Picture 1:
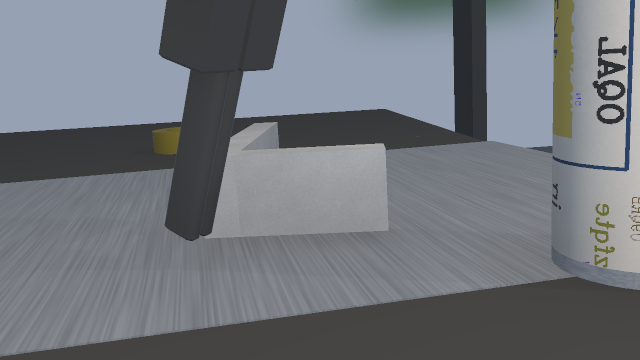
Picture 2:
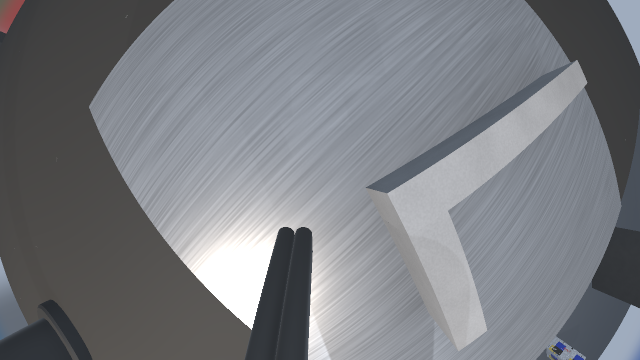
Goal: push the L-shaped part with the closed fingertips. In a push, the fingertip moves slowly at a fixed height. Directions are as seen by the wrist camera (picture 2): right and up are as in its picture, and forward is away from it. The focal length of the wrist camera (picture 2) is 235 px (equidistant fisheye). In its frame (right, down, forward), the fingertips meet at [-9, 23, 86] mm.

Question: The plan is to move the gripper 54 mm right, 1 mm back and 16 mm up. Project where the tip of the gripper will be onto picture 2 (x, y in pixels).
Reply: [433, 197]

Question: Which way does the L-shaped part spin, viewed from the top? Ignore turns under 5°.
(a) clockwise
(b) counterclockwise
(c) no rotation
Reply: c

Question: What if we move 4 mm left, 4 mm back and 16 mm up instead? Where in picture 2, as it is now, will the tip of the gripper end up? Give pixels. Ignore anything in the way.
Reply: [282, 199]
